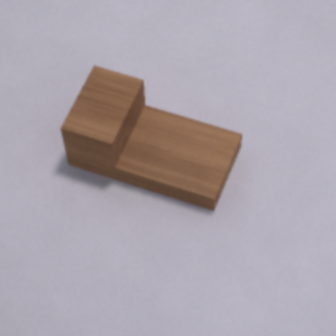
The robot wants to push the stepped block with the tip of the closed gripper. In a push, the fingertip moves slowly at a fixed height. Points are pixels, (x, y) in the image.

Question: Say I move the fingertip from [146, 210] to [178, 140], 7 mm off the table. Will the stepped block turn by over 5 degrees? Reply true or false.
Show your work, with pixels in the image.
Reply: In the image, it goes mostly up.
The center of mass is at [135, 137]. Projected to the push's height, it's at [136, 143].
The push's line passes right of the center of mass.
Pushing up, right of the center of mass, turns it counterclockwise.
Answer: true
